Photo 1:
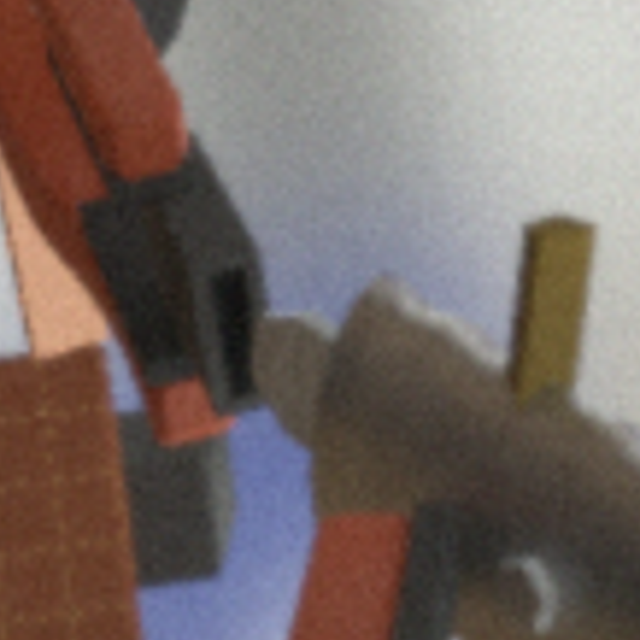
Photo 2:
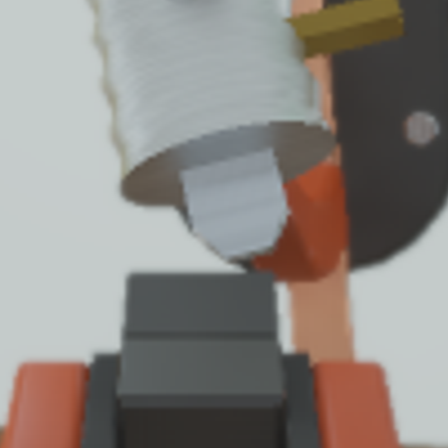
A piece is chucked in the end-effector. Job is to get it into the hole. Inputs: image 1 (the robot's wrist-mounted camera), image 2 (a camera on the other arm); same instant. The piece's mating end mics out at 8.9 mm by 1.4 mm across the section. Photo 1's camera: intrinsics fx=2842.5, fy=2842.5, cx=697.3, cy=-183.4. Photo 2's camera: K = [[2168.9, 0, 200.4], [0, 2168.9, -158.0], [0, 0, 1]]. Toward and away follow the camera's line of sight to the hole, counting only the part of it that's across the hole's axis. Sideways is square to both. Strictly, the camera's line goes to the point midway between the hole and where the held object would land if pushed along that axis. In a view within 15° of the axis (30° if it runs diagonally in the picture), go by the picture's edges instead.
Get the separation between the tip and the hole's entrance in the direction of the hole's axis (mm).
10.7
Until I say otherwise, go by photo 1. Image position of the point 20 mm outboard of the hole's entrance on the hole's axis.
(302, 463)
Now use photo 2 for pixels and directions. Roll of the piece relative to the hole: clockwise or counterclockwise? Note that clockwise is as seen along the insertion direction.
Clockwise
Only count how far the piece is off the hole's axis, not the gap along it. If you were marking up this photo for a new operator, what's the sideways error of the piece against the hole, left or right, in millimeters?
Right, 4.3 mm
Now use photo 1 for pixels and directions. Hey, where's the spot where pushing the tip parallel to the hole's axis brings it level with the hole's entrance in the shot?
(225, 280)
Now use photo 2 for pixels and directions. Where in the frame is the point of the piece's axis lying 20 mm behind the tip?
(213, 107)
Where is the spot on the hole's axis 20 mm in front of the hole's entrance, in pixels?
(200, 215)
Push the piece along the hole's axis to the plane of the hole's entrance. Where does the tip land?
(251, 302)
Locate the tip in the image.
(249, 254)
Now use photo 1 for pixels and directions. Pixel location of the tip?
(258, 345)
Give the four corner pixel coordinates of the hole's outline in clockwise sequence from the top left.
(207, 275), (244, 265), (267, 391), (230, 401)
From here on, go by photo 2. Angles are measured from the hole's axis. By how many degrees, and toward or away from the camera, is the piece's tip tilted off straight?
24 degrees, away from the camera.
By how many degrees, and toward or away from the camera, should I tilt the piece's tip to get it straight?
24 degrees, toward the camera.
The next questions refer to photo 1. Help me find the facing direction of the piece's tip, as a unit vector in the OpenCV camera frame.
[-0.70, -0.29, 0.65]
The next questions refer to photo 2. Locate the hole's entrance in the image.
(200, 300)
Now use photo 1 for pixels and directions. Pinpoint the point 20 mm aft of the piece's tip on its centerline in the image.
(450, 476)
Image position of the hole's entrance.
(237, 333)
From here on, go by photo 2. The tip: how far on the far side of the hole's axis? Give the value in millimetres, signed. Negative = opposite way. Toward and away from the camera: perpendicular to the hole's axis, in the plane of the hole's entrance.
0.3
